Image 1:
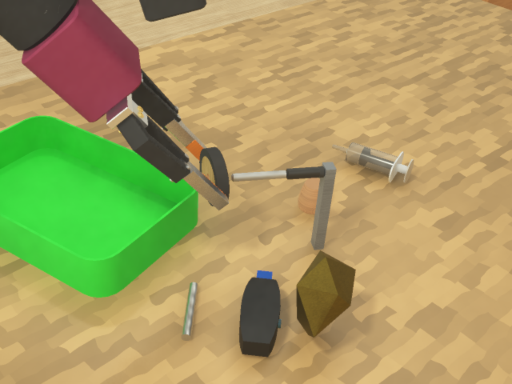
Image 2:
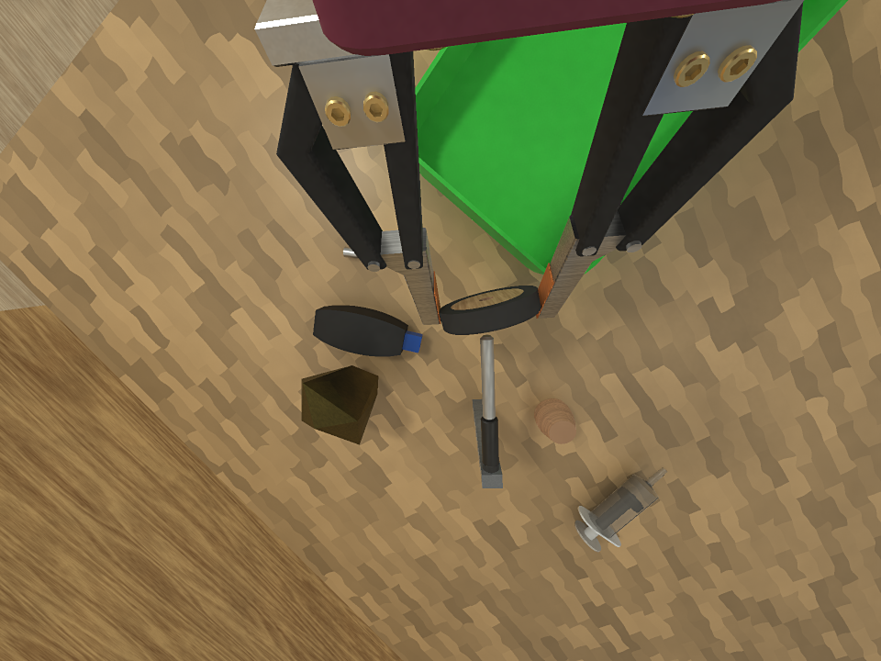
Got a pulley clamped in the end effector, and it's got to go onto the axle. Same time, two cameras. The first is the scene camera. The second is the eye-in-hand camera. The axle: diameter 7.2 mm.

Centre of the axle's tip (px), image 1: [231, 177]
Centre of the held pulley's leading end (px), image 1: [219, 175]
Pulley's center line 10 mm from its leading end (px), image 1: [208, 177]
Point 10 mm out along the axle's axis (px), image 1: [220, 178]
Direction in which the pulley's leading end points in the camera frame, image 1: [0.92, -0.18, 0.34]
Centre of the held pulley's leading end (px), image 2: [490, 318]
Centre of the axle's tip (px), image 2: [486, 335]
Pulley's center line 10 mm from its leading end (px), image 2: [486, 300]
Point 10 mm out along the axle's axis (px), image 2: [486, 317]
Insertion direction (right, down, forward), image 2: [0.08, 0.96, 0.26]
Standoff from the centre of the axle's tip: 10 mm
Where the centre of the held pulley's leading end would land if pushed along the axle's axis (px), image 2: [491, 336]
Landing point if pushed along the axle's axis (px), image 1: [231, 174]

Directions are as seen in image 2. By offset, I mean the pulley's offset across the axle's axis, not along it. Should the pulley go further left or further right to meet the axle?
left

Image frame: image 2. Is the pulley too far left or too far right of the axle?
right

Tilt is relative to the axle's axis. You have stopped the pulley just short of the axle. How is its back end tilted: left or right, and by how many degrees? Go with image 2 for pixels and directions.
Left, 10°

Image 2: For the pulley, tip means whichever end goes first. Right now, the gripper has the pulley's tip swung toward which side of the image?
Right
